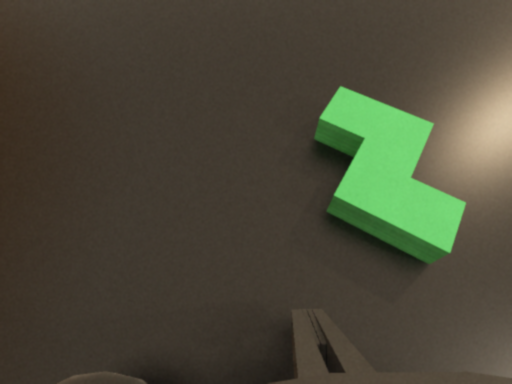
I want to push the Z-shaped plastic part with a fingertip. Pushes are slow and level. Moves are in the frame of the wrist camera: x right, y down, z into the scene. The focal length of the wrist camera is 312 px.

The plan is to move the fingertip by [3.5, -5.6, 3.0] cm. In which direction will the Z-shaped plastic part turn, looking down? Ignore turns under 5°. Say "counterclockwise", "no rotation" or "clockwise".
no rotation

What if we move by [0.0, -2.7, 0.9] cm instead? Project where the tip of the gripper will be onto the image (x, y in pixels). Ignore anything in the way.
[302, 251]
